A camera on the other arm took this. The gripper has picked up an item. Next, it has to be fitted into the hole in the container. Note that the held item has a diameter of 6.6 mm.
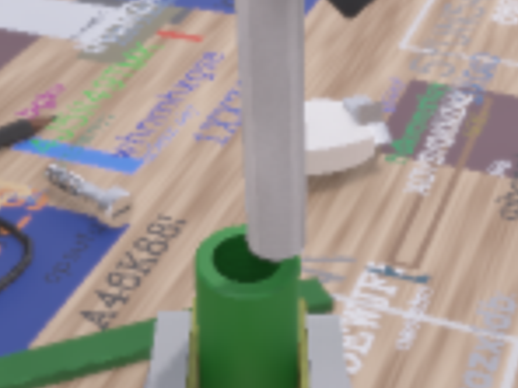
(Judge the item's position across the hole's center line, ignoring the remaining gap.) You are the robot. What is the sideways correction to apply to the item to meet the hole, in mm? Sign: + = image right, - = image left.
-3 mm

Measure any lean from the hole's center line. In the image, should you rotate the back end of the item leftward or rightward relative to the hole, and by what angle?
Rightward, 2°

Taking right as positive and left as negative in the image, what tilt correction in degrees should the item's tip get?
-2°
